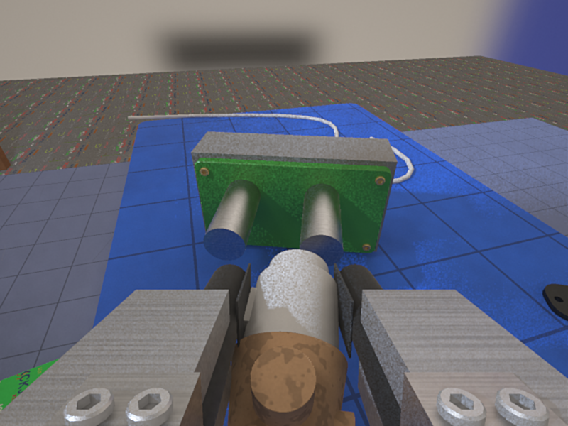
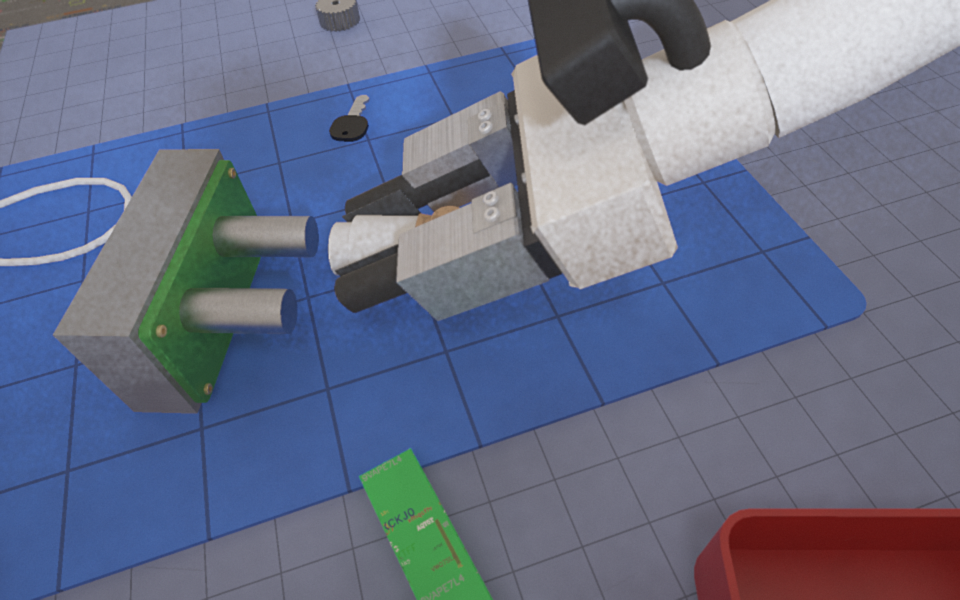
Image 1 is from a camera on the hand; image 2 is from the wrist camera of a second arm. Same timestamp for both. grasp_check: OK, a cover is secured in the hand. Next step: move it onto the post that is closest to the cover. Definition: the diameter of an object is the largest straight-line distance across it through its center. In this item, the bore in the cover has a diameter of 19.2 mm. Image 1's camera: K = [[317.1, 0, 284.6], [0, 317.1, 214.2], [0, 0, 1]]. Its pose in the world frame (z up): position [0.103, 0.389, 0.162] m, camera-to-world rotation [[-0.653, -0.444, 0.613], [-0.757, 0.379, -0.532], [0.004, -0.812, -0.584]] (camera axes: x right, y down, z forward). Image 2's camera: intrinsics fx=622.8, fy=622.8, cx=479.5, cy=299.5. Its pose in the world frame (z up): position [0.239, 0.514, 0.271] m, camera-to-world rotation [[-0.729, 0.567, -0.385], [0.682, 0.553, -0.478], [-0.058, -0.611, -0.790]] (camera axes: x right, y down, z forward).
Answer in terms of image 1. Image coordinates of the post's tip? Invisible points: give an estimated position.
(321, 251)

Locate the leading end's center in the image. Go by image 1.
(298, 271)

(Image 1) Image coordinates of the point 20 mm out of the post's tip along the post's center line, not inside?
(320, 287)

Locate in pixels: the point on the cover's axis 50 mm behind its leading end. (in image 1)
(284, 408)

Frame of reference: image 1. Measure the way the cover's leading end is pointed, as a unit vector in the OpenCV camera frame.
[0.11, -0.58, 0.80]

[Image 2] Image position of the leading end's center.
(337, 249)

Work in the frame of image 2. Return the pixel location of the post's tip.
(311, 236)

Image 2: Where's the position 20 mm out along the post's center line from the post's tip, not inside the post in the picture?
(355, 236)

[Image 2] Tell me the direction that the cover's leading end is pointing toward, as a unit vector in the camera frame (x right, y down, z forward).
[-1.00, -0.03, 0.09]

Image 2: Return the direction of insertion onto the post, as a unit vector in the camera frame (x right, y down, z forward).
[-1.00, -0.01, 0.08]

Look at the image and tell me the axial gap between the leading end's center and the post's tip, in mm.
13.8 mm

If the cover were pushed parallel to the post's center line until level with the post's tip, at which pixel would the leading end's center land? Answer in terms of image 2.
(306, 248)

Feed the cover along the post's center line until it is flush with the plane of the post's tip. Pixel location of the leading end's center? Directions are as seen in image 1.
(300, 247)

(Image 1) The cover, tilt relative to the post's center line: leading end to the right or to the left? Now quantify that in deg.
right, 1°

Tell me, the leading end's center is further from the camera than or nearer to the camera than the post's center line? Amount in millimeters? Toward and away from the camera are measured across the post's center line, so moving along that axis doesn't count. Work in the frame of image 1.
nearer, 1.5 mm

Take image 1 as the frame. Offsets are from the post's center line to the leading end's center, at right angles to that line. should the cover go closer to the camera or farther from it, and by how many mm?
farther from the camera, 1.5 mm

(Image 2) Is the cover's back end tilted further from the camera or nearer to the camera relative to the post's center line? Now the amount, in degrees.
0°
